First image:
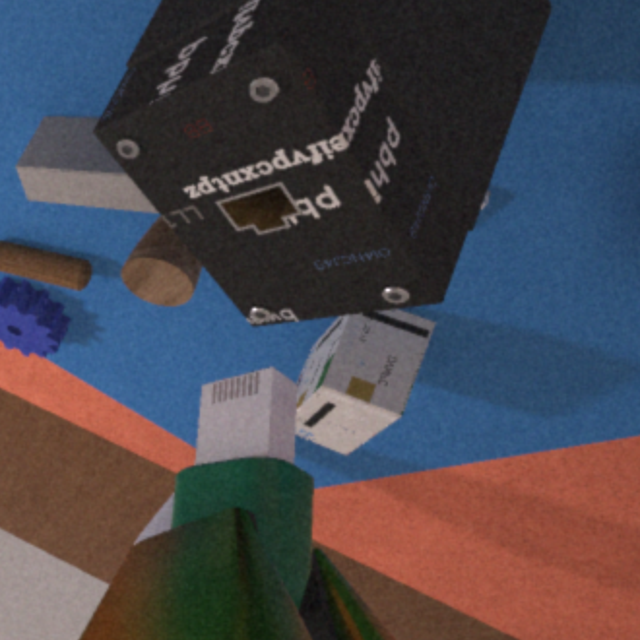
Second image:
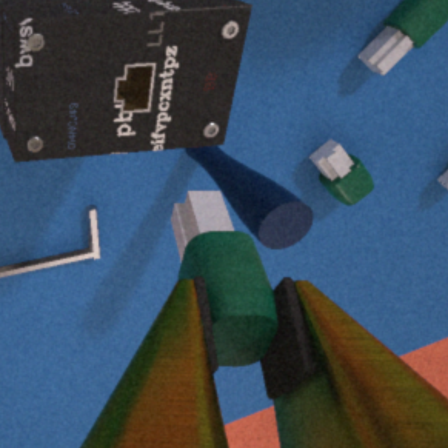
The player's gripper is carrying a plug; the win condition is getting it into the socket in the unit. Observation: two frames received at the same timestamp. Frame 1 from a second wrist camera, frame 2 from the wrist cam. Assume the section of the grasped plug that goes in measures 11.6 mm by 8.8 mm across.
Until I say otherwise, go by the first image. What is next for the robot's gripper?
Tilt the plug's tail end 16° left, pivoting on its tip. Shift the plug 10 mm left and 10 mm away from the camera. Then slide it straight in.

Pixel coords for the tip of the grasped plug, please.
[248, 383]

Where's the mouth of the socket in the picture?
[258, 207]

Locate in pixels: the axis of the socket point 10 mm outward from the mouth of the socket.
[238, 249]

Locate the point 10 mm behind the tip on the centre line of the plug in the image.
[244, 443]

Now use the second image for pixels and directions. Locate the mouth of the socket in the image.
[137, 88]

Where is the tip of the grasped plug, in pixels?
[198, 210]

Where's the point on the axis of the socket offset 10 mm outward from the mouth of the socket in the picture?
[151, 101]

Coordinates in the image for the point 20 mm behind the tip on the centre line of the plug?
[219, 280]

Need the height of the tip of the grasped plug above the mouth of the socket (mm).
41

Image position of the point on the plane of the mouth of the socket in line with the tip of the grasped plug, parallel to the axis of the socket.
[134, 137]

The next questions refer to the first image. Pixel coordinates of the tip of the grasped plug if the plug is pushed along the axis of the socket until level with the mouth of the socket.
[334, 183]

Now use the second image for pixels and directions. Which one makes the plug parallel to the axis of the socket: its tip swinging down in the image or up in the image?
Down

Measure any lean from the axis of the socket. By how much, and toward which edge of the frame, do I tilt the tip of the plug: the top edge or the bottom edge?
12° toward the bottom edge
